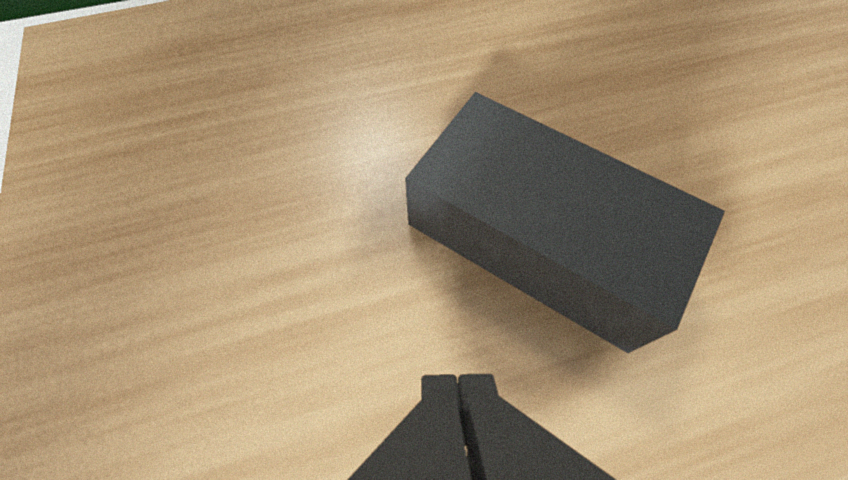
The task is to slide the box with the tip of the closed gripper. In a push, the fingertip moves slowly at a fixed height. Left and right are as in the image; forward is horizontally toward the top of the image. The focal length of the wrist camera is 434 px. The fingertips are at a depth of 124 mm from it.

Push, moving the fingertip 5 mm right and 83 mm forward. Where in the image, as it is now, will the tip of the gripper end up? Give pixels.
[462, 155]

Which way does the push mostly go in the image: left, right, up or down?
up

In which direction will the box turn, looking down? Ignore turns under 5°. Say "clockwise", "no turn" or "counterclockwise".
clockwise
